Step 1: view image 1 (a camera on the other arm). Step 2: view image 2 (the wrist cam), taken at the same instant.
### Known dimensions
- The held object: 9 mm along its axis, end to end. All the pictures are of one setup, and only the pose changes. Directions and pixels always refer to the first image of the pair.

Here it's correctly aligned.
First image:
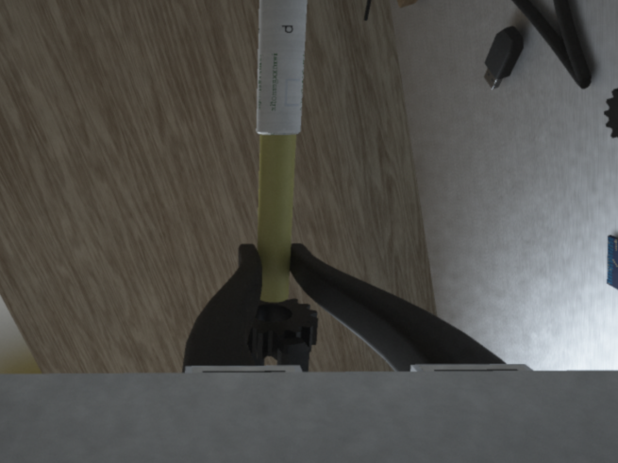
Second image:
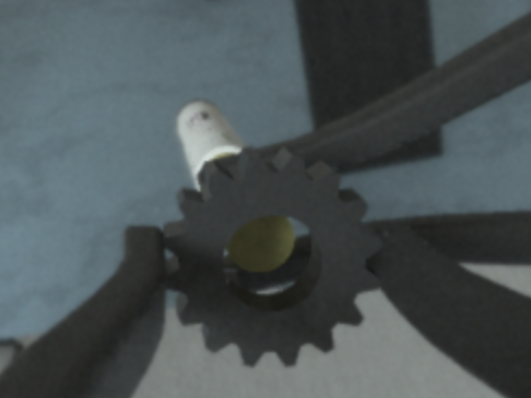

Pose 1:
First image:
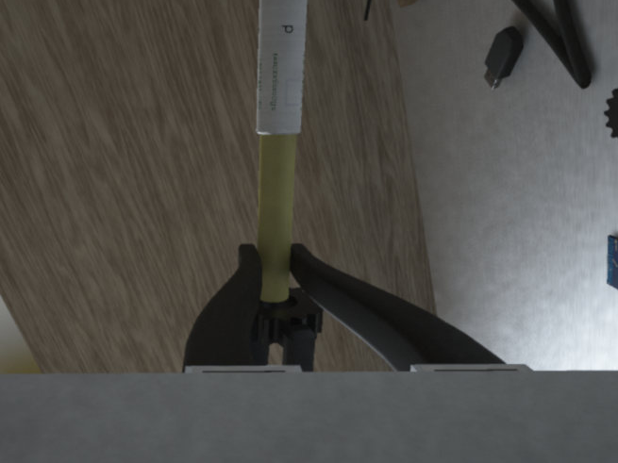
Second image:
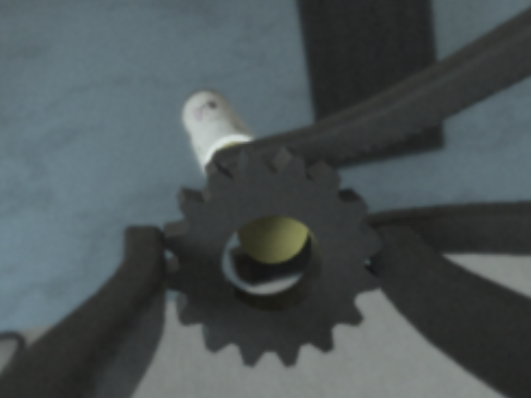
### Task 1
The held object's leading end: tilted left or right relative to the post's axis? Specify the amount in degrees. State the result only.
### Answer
0°

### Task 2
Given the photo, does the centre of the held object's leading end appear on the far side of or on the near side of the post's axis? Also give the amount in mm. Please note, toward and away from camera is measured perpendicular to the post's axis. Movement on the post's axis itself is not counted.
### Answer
far side, 2.3 mm

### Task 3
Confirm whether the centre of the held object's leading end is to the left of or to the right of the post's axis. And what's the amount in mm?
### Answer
right, 1.8 mm
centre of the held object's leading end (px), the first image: [277, 300]
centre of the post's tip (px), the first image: [272, 295]

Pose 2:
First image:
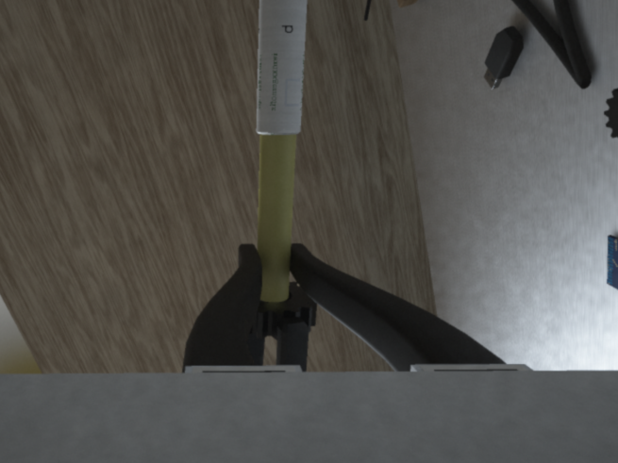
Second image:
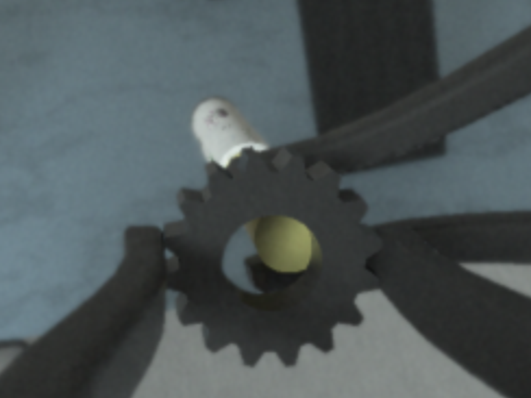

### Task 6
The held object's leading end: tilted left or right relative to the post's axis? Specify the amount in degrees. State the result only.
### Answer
0°

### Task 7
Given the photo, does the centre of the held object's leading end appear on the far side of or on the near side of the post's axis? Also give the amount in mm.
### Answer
far side, 4.3 mm

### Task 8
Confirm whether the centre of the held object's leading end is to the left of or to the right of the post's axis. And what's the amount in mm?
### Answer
left, 0.3 mm
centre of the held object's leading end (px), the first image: [271, 294]
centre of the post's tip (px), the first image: [272, 295]

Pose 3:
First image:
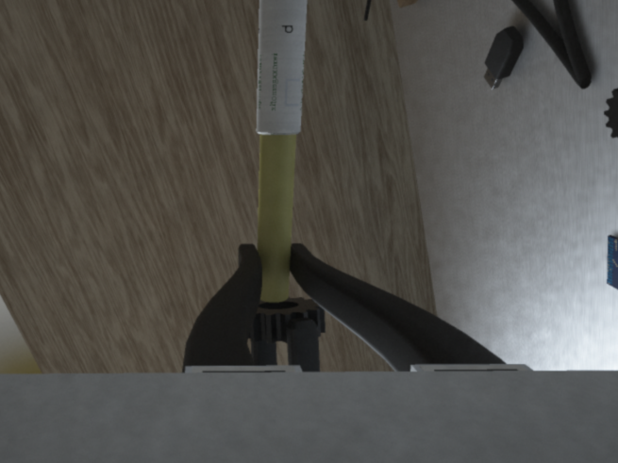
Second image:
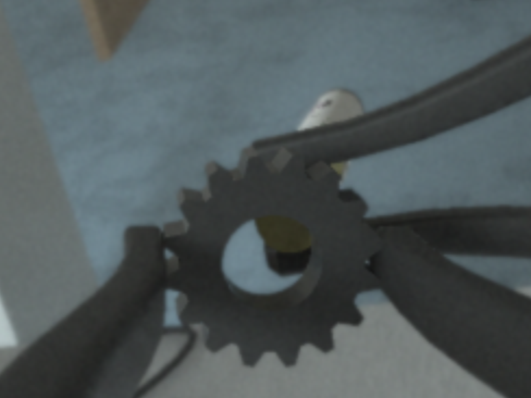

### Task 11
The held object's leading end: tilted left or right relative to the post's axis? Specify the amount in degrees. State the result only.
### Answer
left, 5°

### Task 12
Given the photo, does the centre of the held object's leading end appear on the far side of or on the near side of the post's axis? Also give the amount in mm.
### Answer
far side, 4.3 mm

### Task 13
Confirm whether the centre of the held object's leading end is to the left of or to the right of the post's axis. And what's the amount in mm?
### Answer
right, 2.3 mm
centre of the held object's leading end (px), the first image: [278, 305]
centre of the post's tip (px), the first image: [272, 295]

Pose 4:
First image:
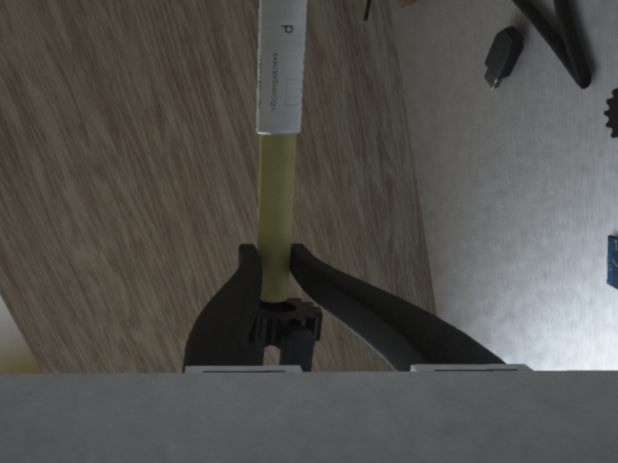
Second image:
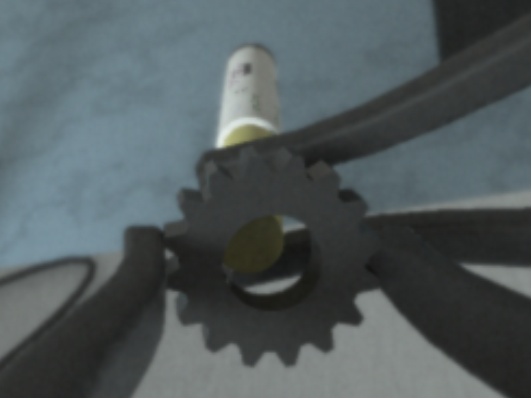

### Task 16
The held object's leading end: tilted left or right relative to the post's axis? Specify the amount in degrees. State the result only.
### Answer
right, 3°

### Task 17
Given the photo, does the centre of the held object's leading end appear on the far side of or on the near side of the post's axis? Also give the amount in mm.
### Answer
near side, 2.3 mm

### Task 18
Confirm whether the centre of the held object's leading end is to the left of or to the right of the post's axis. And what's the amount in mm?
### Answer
right, 1.3 mm
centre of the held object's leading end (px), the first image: [275, 305]
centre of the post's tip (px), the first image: [272, 295]

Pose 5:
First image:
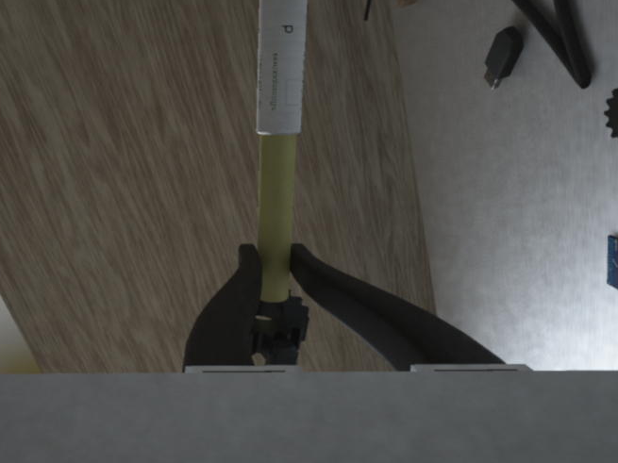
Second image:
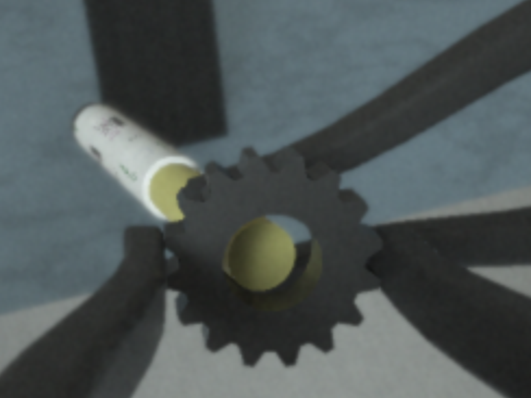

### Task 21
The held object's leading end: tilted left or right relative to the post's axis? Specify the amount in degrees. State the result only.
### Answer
right, 5°

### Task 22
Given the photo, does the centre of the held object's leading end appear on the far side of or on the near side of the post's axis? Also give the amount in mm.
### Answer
far side, 0.1 mm

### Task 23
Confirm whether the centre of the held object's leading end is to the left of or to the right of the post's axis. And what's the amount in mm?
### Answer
left, 2.8 mm
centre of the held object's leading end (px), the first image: [263, 306]
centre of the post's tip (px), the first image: [272, 295]
